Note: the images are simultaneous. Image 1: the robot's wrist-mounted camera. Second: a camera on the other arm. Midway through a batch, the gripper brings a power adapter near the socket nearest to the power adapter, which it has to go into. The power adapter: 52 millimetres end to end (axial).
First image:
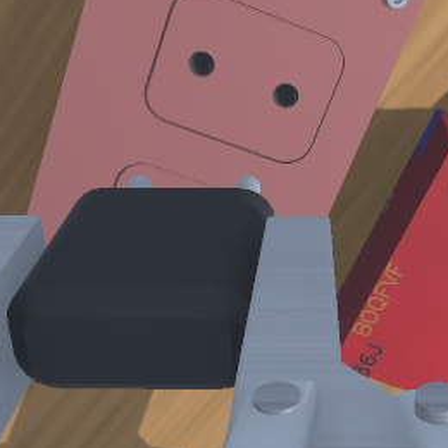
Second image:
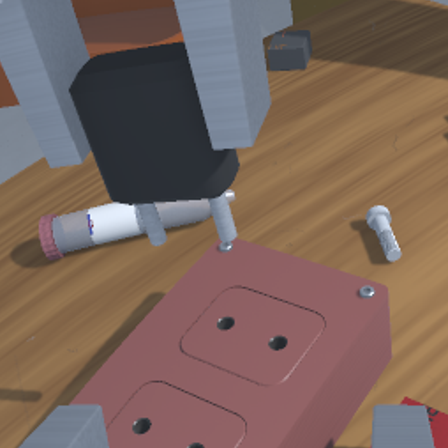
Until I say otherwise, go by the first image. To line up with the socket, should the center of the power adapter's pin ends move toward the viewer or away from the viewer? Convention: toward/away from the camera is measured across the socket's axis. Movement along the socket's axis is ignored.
Toward
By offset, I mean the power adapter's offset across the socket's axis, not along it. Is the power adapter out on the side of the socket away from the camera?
Yes
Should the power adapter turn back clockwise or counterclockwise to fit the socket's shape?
clockwise
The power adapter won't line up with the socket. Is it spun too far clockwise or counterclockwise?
It's spun 22.3° too far counterclockwise.
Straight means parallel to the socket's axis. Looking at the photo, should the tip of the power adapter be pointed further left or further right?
It should be pointed further left.
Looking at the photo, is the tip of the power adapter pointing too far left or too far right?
It's pointing too far right.
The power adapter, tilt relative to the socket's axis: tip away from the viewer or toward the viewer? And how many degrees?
Away, 0.2°
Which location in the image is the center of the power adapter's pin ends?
[194, 185]
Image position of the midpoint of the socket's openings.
[243, 80]
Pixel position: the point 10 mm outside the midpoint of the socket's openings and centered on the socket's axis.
[240, 95]
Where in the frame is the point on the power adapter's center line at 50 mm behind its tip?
[131, 345]
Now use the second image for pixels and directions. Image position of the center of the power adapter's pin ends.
[193, 239]
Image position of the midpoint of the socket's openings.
[251, 332]
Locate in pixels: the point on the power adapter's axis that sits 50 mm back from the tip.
[136, 63]
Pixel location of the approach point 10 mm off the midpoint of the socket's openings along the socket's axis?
[245, 309]
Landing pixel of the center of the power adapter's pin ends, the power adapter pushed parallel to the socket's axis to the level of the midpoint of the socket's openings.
[226, 347]
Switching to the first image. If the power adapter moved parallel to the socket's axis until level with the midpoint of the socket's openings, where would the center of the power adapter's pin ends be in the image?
[215, 106]
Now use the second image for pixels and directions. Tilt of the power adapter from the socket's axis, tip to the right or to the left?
Right
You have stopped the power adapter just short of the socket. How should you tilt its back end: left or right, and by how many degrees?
Right, 2.0°
